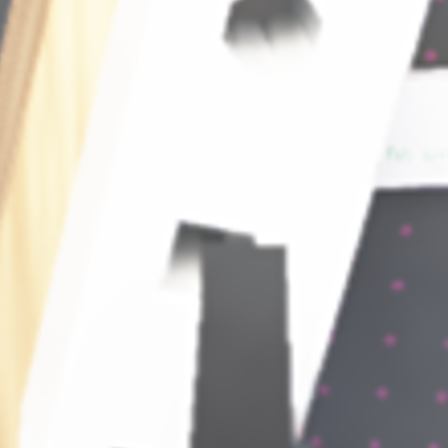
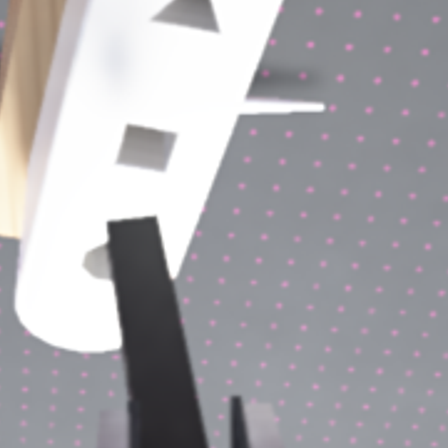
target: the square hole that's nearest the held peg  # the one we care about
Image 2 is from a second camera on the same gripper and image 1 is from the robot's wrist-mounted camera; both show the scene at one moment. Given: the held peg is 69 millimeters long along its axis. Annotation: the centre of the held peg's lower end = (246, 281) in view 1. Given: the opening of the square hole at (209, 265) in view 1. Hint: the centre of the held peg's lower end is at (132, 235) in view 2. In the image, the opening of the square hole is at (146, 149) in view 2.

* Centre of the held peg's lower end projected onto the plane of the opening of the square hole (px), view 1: (232, 219)
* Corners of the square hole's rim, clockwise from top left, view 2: (126, 123), (179, 133), (165, 173), (113, 164)
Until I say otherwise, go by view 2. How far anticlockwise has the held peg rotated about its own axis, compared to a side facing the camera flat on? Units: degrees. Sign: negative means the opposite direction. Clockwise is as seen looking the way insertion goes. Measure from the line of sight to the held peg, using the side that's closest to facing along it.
-5
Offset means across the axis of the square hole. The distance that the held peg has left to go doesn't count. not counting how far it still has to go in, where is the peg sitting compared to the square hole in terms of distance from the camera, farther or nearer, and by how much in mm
farther, 4.8 mm
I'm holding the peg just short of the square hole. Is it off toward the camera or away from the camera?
It's off away from the camera.
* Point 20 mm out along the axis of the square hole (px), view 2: (149, 245)
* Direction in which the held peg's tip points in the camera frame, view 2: [-0.10, -0.62, 0.77]
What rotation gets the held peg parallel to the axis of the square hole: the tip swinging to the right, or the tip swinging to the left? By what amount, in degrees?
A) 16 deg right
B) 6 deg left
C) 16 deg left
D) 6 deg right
D
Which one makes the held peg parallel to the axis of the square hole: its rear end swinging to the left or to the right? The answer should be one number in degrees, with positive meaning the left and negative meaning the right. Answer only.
6
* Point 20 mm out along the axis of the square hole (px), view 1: (228, 367)
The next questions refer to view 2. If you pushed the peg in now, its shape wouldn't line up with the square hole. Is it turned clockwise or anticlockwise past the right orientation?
It's turned anticlockwise past it.
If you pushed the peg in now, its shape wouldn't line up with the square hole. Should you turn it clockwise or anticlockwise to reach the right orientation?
Turn it clockwise.
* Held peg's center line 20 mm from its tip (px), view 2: (152, 344)
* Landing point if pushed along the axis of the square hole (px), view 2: (131, 173)
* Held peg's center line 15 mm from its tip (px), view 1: (244, 367)
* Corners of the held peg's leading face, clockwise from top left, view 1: (202, 243), (288, 242), (290, 319), (205, 319)
